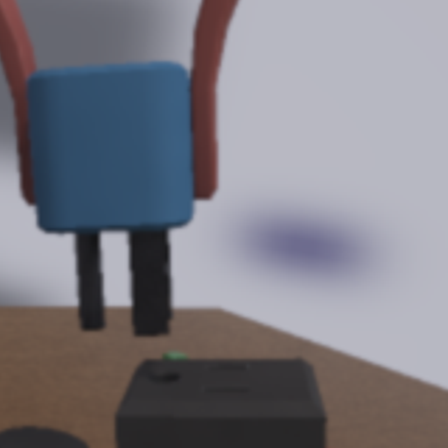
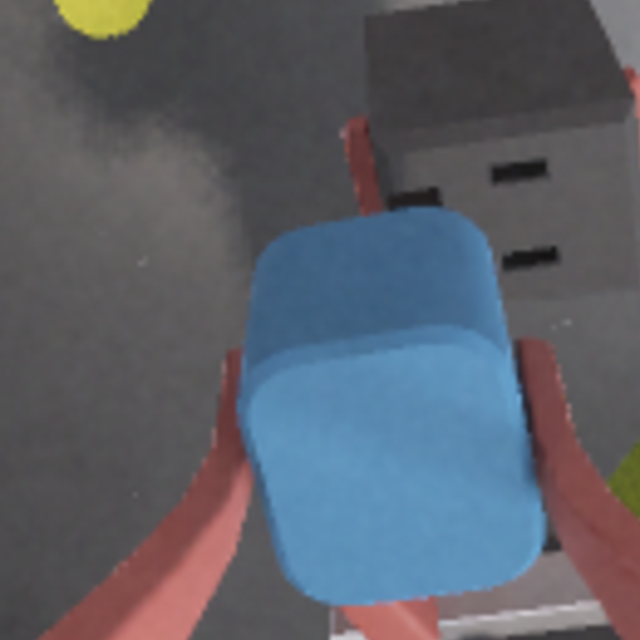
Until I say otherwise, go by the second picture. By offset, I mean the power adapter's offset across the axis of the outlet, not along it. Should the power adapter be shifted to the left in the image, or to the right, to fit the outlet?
It should be shifted to the right.
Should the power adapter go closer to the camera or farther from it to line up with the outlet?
Farther
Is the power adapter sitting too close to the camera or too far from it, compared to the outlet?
Too close
